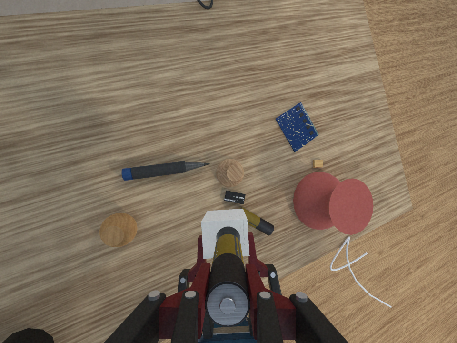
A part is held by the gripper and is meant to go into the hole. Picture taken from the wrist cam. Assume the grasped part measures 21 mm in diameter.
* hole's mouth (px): (228, 238)
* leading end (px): (228, 246)
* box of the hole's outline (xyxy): [215, 226, 240, 251]
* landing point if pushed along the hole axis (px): (228, 241)
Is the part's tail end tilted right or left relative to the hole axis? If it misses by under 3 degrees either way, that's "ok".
ok
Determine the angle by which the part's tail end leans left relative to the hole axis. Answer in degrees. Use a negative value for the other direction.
0
